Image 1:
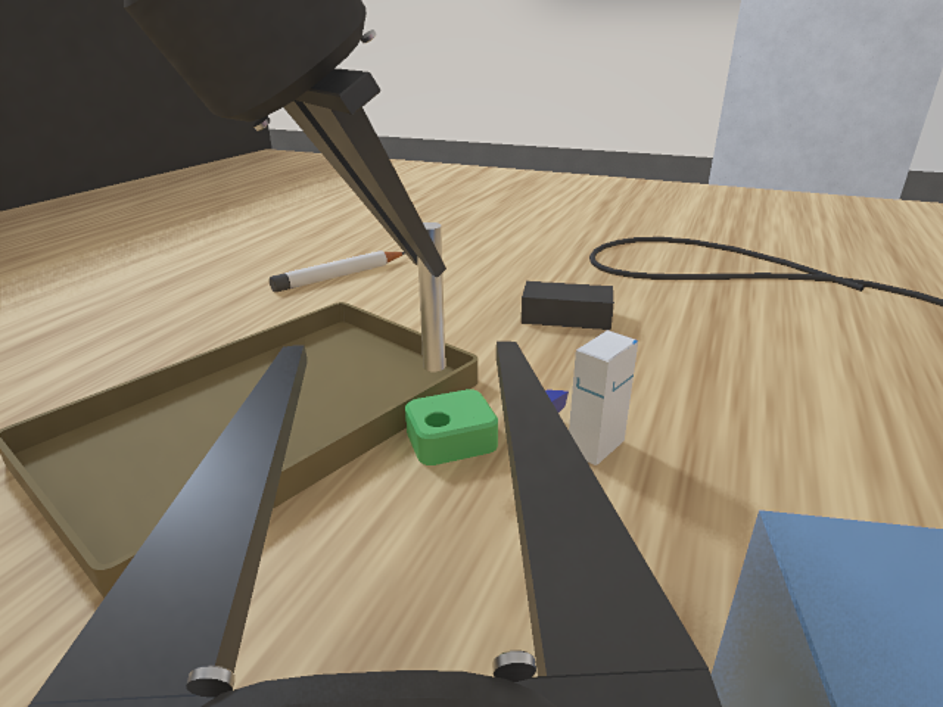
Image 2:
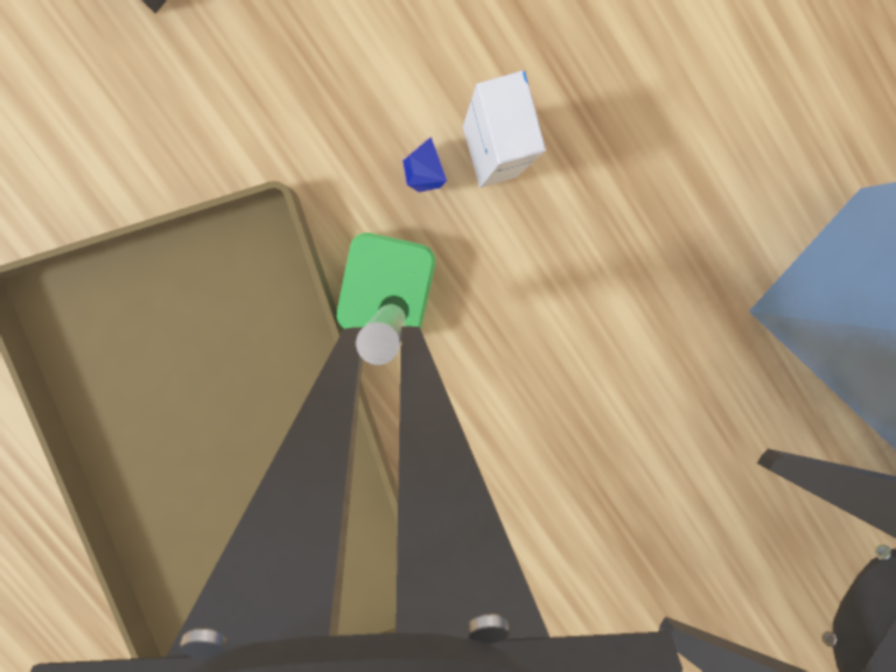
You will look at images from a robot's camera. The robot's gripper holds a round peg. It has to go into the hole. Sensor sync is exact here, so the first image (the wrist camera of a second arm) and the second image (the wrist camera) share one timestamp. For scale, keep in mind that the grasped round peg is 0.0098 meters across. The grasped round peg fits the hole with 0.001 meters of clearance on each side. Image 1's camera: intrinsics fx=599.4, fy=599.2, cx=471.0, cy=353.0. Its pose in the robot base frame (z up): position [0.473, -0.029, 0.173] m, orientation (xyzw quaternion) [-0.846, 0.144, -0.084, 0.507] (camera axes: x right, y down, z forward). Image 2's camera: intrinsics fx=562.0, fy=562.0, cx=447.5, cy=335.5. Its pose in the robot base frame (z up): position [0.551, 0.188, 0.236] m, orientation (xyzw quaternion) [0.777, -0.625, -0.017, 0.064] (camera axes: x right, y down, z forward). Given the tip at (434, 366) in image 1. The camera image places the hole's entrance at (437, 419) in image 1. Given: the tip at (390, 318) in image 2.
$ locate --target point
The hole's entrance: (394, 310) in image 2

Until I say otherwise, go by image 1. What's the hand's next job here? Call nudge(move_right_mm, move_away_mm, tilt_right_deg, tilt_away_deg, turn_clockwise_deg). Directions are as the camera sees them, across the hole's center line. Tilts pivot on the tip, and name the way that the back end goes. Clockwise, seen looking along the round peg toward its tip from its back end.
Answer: nudge(0.6, 0.3, 0, 0, 0)
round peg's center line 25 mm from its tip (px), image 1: (432, 313)
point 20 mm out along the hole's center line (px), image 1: (436, 381)
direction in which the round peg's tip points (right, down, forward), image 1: [0.01, 0.88, 0.47]
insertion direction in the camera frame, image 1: [0.00, 0.88, 0.47]
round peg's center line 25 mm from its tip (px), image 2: (386, 326)
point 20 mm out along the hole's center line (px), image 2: (392, 314)
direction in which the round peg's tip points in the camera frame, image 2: [-0.05, -0.12, 0.99]
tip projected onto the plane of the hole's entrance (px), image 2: (394, 312)
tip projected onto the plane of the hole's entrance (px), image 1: (436, 419)
